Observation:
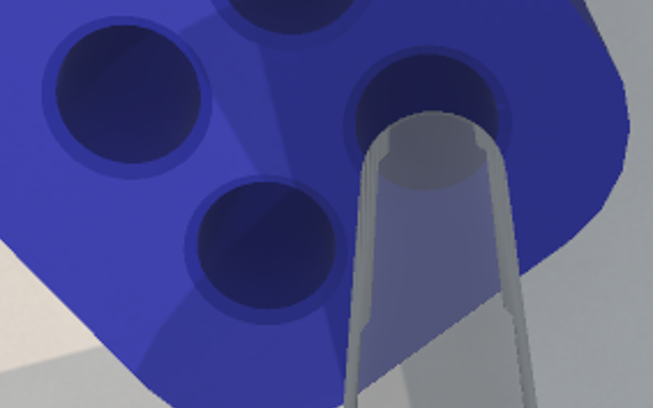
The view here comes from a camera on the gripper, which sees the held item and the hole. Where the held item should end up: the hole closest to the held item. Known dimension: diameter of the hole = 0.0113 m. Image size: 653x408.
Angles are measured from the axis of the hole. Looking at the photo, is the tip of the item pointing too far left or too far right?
It's pointing too far right.
